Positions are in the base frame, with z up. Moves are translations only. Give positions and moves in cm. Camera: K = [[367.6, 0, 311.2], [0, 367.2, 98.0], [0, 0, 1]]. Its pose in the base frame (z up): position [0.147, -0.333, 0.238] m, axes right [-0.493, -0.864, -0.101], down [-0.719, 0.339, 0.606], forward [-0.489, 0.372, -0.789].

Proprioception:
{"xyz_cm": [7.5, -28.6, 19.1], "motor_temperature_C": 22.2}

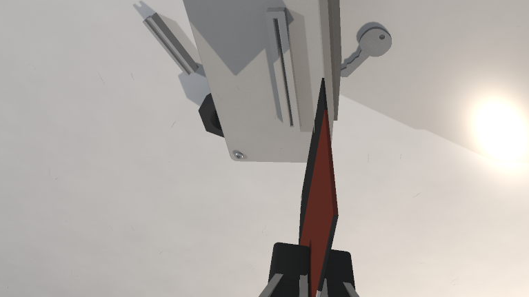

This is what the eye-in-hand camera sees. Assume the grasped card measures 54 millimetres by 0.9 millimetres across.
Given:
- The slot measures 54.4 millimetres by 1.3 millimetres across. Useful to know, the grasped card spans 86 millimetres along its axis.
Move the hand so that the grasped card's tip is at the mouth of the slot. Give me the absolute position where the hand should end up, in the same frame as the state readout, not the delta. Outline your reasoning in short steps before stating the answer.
Now at [7.5, -28.6, 19.1]
Move by [2.2, 0.3, -1.8]
x: 7.5 + 2.2 = 9.7
y: -28.6 + 0.3 = -28.3
z: 19.1 - 1.8 = 17.3
Answer: [9.7, -28.3, 17.3]
